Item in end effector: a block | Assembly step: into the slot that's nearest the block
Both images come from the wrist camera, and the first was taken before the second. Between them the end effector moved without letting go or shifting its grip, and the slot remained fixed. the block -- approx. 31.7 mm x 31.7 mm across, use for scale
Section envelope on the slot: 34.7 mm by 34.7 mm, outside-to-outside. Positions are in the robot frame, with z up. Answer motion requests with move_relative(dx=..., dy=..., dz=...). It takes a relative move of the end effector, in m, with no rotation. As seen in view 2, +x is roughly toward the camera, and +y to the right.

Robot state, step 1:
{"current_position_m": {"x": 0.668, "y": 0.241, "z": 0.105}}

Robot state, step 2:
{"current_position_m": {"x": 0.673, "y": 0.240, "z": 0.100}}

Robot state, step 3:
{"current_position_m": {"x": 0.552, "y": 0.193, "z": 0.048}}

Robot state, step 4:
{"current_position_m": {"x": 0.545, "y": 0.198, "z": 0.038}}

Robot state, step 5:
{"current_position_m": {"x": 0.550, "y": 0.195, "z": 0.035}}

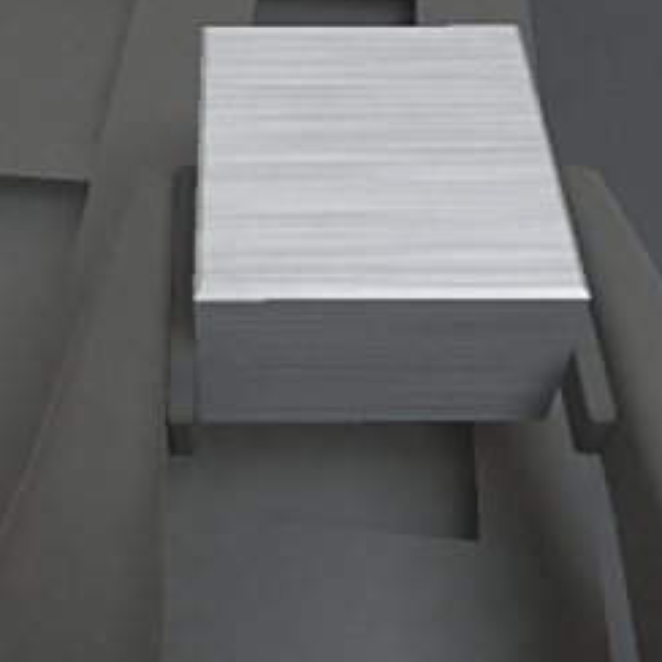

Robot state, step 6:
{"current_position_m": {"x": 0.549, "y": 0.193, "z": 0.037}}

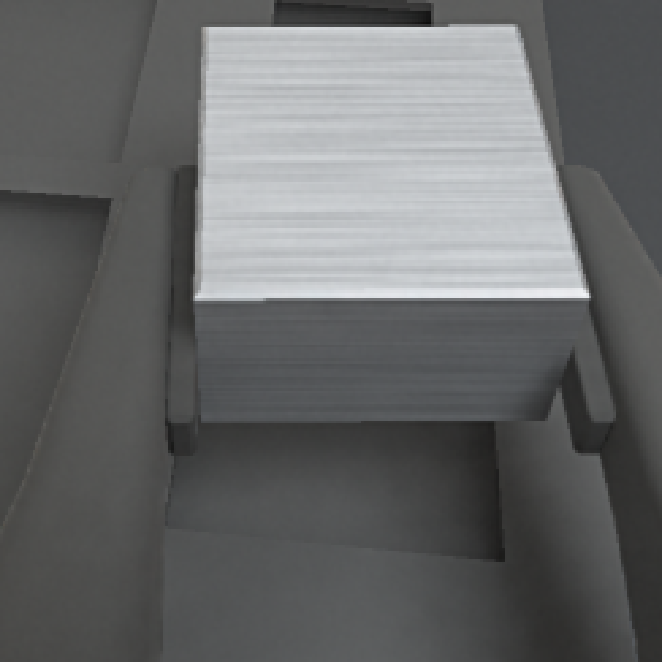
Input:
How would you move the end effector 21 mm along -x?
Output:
move_relative(dx=-0.021, dy=0.000, dz=0.000)

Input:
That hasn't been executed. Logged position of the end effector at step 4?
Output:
{"x": 0.545, "y": 0.198, "z": 0.038}

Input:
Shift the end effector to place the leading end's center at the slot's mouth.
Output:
move_relative(dx=0.001, dy=-0.001, dz=-0.020)
